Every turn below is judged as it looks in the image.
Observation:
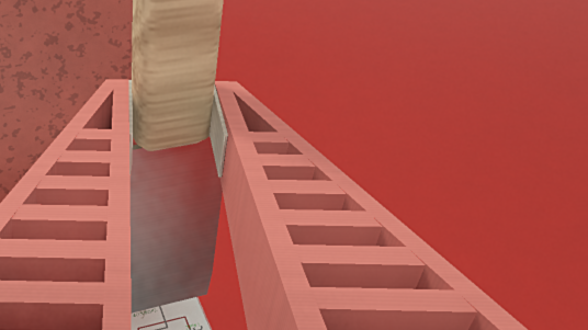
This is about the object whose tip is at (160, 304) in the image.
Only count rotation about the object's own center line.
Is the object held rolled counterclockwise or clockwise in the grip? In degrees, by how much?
17° counterclockwise
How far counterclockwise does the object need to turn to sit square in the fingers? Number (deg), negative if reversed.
-17
